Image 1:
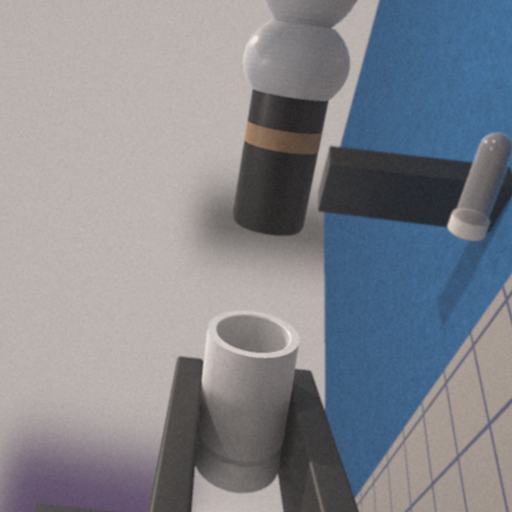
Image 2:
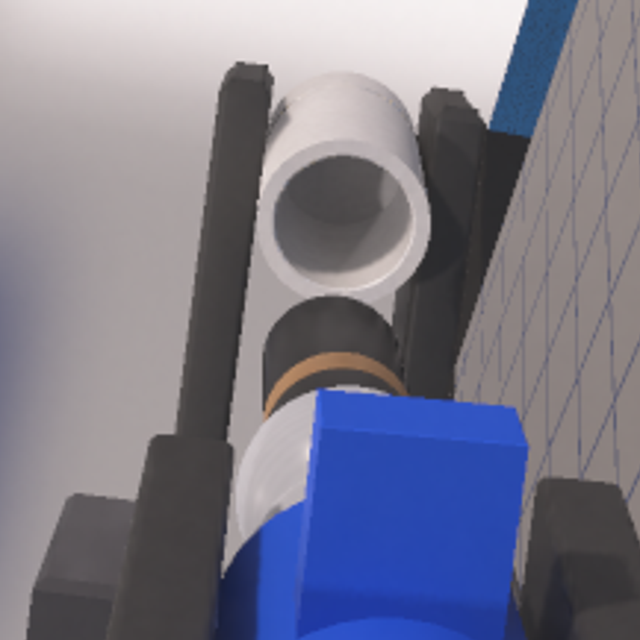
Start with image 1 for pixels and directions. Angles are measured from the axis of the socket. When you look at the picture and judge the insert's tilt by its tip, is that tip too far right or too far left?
The tip is too far left.

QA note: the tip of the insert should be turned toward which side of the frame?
Right

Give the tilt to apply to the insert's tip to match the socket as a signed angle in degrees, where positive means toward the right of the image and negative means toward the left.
+2°

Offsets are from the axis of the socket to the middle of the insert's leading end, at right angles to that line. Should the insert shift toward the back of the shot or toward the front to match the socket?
Toward the back

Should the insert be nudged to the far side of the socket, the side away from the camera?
Yes
